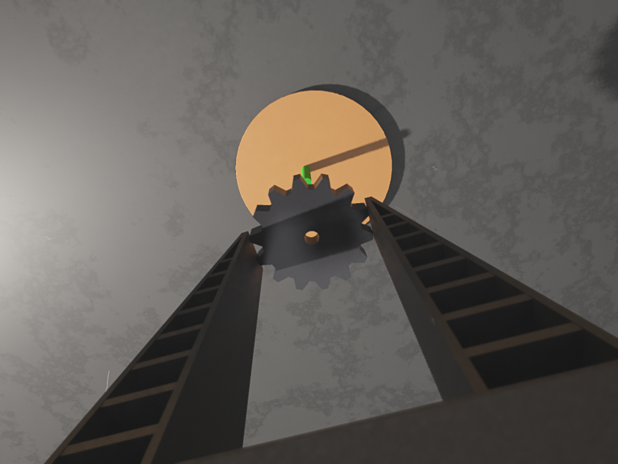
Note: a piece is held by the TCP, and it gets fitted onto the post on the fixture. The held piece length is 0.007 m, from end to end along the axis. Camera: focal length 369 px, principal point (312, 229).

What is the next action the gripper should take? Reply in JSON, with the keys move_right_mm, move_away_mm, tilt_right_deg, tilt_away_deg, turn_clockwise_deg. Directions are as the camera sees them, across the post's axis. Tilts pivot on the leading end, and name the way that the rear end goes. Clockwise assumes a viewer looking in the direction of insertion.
{"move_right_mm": -0.1, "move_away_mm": 0.0, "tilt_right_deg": 0, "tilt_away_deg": 0, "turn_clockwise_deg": 0}

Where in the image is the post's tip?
(307, 182)

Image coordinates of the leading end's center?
(311, 230)

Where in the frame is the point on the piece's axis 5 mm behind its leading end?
(311, 235)

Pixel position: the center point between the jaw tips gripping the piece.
(311, 234)

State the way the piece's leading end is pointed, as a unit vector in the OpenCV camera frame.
[-0.04, -0.40, 0.91]

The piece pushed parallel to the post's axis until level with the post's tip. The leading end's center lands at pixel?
(307, 182)

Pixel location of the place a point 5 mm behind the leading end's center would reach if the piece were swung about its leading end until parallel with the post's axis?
(311, 235)

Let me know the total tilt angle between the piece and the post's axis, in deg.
0°
